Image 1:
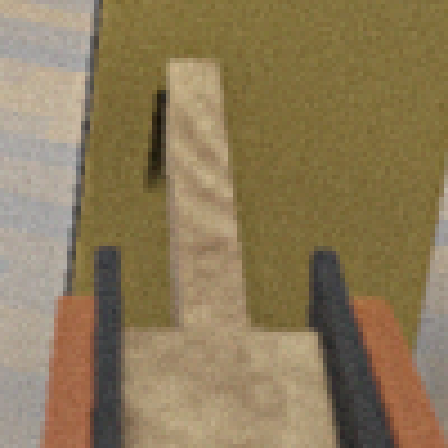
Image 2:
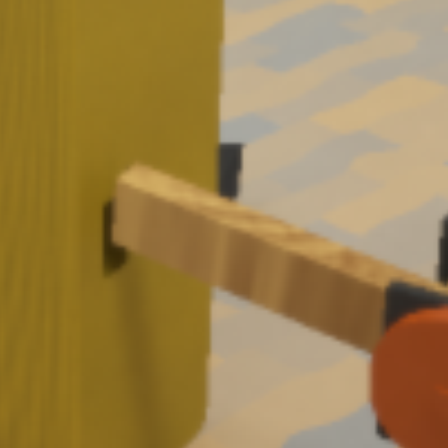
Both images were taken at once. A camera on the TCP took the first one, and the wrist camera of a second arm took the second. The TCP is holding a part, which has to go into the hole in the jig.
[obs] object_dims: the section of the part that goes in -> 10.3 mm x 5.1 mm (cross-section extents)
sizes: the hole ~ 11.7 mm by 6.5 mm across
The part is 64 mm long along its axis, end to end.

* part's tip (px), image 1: (190, 102)
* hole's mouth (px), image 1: (180, 143)
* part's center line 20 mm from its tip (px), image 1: (199, 213)
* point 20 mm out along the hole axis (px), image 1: (189, 233)
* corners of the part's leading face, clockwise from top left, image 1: (168, 59), (217, 59), (213, 145), (165, 144)
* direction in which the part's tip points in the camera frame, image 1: [0.00, -0.39, 0.92]
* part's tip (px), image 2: (122, 201)
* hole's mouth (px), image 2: (115, 234)
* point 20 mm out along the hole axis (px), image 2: (247, 273)
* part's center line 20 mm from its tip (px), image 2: (254, 256)
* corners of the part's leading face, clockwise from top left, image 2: (115, 178), (135, 161), (129, 223), (109, 241)
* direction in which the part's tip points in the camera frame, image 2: [-0.80, -0.36, 0.48]
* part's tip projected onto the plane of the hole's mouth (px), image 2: (117, 200)
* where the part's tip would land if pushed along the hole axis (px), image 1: (190, 100)
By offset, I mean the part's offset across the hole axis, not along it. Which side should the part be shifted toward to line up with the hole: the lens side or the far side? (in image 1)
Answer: the far side
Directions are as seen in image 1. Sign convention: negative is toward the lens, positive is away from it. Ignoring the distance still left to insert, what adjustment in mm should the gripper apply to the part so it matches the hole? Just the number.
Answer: 5
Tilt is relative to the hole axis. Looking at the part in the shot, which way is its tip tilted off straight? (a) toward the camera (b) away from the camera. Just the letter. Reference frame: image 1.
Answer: a
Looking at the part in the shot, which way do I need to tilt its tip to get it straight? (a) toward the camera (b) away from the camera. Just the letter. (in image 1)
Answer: b
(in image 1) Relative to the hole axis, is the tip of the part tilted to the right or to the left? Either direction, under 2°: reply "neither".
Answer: neither
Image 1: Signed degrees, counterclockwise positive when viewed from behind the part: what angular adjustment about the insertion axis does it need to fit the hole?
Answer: -5
